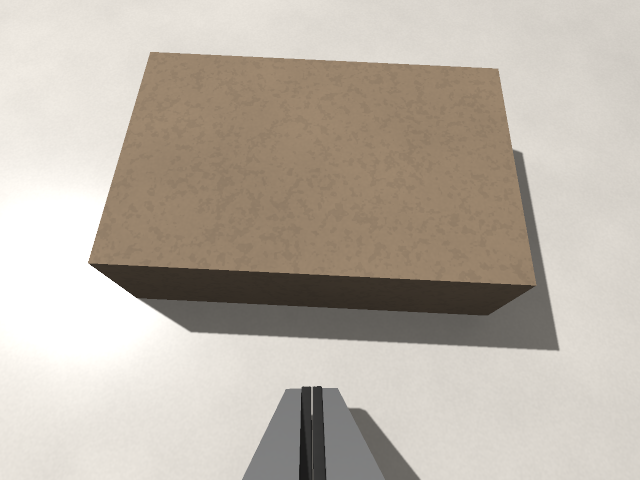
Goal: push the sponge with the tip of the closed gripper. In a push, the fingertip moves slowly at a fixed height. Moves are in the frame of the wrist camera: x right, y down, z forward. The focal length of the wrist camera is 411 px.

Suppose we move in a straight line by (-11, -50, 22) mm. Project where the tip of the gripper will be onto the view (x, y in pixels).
(272, 193)

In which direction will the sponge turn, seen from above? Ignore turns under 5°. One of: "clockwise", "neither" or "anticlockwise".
clockwise

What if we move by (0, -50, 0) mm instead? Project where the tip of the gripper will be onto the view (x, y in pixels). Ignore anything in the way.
(311, 181)
